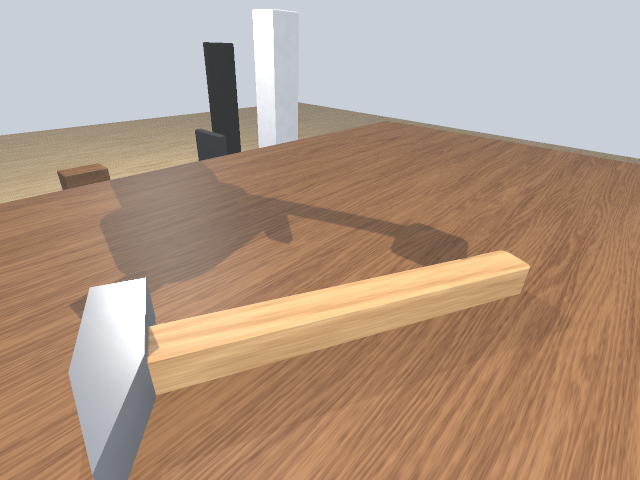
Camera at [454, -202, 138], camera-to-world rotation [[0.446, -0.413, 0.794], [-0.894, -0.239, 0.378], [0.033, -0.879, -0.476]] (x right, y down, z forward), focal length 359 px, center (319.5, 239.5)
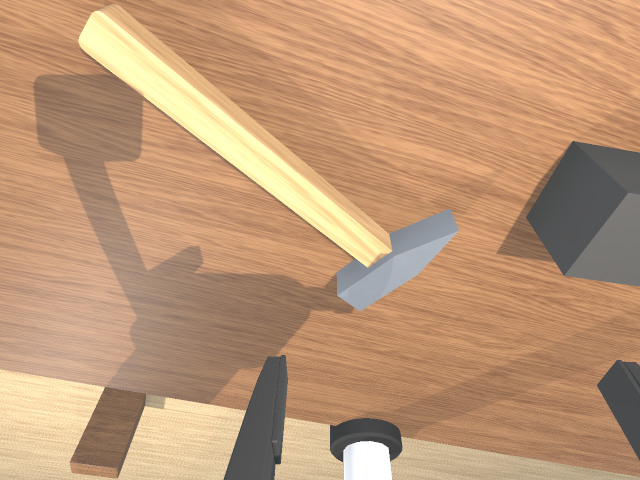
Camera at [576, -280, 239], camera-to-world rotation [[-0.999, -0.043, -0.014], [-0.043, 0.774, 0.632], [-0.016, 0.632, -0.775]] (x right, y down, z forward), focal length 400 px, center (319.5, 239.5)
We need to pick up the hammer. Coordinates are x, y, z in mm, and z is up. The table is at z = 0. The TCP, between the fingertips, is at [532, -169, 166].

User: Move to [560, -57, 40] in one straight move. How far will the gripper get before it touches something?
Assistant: All the way
